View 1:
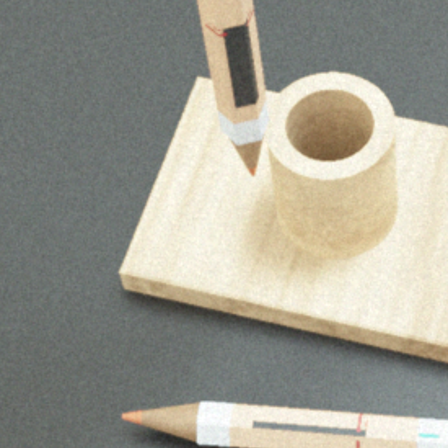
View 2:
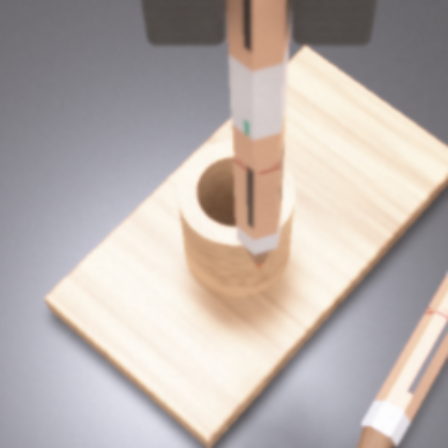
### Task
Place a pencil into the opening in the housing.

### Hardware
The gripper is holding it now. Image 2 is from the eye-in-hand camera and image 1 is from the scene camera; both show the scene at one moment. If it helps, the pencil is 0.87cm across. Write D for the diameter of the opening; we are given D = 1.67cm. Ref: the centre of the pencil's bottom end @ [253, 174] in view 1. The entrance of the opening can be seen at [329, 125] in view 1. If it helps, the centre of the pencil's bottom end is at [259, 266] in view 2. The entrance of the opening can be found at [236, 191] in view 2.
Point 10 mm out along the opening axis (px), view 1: [326, 92]
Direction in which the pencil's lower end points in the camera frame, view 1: [0.07, 0.54, 0.84]
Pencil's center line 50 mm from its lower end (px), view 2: [259, 135]
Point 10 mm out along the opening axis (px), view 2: [236, 167]
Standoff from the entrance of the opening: 1.4 mm
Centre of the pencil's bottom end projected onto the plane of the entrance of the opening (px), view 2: [259, 269]
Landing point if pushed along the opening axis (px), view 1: [253, 178]
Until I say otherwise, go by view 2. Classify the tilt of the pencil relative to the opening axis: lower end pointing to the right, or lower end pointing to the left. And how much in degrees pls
Right, 1 degree
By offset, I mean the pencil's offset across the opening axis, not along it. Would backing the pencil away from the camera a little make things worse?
No
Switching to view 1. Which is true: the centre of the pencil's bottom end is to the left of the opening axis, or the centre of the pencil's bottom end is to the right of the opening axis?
Left
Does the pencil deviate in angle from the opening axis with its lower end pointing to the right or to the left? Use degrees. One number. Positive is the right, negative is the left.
0
